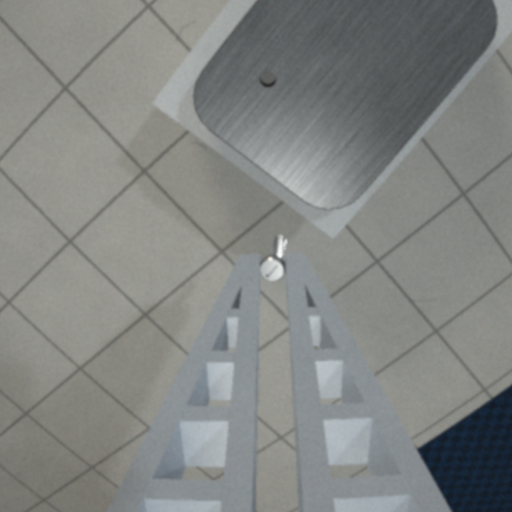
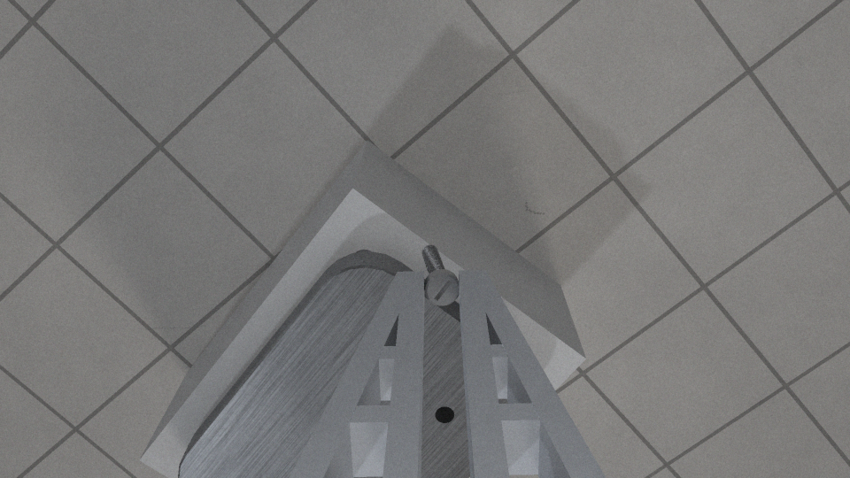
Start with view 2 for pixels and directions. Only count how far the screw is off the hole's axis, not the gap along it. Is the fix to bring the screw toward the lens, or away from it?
Away from the lens, 38.6 mm.
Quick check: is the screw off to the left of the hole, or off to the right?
It's off to the left.
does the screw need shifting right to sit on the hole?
yes
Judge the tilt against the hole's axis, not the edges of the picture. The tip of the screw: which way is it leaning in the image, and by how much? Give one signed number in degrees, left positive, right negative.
7°
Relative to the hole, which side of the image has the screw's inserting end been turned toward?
Left
